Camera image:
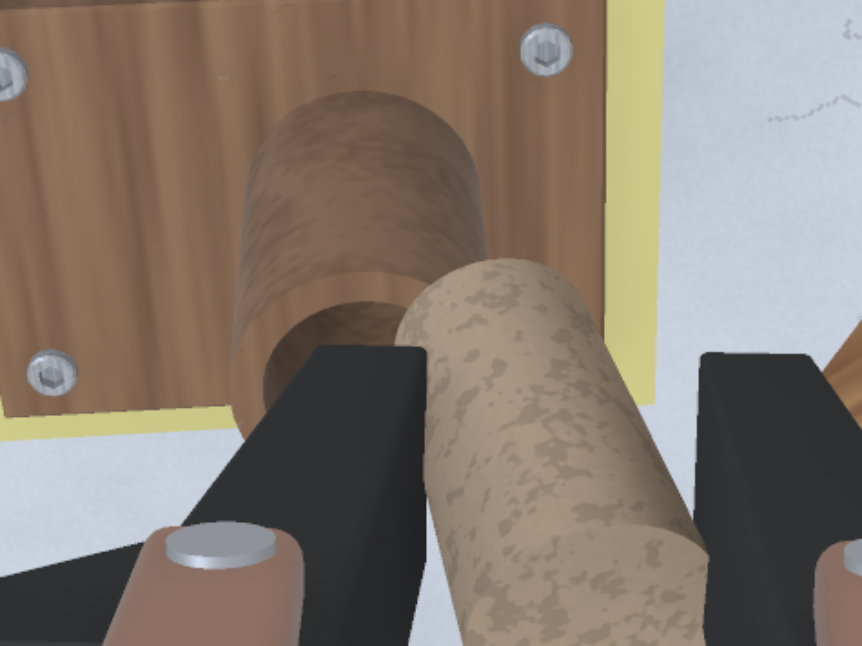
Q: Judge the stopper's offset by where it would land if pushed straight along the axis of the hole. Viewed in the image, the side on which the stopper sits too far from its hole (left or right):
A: Right

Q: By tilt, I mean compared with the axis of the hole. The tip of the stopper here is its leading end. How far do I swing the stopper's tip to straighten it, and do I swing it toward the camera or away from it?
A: 6°, away from the camera

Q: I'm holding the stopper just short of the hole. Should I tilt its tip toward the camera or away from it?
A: Away from the camera.

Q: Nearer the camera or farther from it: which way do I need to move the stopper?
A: Farther from it.

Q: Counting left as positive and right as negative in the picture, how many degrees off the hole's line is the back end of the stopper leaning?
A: -9°

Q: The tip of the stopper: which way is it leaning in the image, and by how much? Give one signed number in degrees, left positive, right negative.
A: 9°
